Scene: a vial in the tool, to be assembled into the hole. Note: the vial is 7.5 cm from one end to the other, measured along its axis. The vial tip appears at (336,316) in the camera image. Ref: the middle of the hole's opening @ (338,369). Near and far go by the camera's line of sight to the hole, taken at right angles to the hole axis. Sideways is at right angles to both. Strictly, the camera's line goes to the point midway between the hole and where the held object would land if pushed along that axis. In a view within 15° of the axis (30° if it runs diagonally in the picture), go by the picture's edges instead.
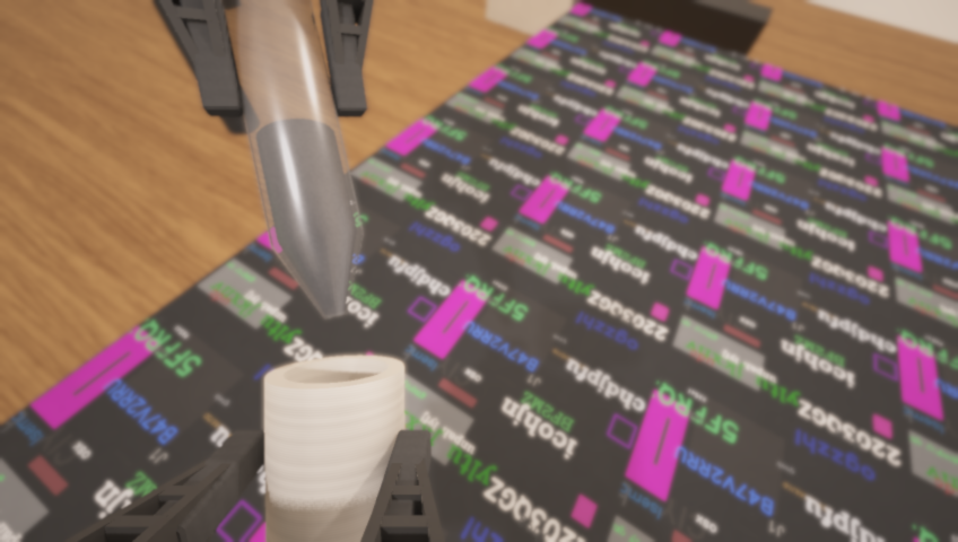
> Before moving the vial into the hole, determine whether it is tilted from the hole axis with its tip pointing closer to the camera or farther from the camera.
Closer
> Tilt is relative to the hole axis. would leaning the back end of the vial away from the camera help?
no
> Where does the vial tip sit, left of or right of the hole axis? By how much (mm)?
Left, 0.4 mm
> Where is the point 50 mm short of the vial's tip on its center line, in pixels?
(289,103)
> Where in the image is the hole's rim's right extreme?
(388,364)
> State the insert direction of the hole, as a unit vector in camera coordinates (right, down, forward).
[0.01, 1.00, 0.00]
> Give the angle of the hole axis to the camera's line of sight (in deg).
77°
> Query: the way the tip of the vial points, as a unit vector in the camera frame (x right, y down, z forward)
[0.24, 0.97, -0.07]
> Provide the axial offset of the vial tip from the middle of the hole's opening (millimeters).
11.2 mm
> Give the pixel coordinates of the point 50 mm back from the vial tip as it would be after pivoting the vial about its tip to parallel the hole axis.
(334,90)
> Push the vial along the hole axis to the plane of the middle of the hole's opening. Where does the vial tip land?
(336,367)
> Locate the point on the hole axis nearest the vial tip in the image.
(337,317)
